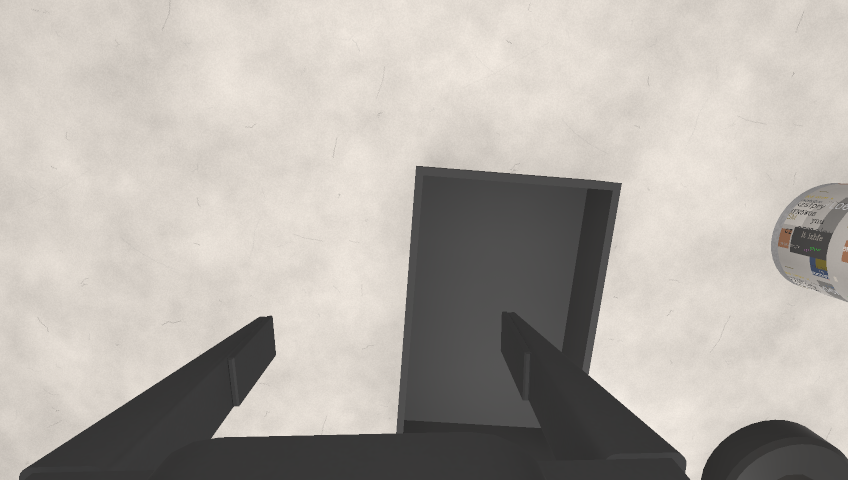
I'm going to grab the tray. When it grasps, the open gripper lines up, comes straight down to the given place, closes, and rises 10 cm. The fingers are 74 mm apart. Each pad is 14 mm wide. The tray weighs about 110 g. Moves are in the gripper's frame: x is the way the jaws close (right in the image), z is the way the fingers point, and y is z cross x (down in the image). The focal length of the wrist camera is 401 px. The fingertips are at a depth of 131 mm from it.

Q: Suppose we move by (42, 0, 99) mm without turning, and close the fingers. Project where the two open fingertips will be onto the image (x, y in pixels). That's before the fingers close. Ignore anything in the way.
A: (409, 260) and (539, 258)

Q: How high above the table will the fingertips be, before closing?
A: 16 mm

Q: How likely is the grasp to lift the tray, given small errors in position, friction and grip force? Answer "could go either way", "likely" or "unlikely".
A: could go either way
